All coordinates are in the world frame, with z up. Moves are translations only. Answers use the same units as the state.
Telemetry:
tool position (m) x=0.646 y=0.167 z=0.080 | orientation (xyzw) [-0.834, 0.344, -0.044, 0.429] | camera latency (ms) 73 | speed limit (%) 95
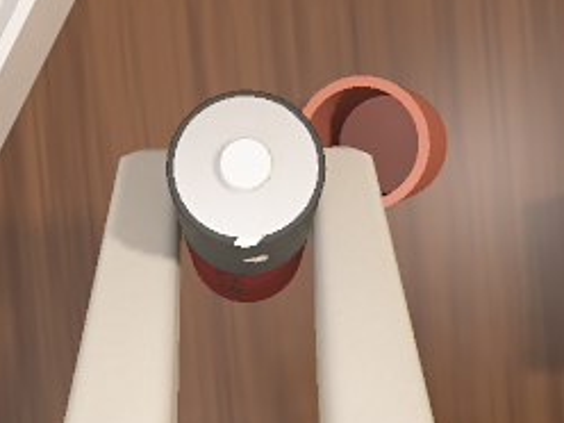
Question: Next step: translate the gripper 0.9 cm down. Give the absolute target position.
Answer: x=0.646 y=0.167 z=0.071
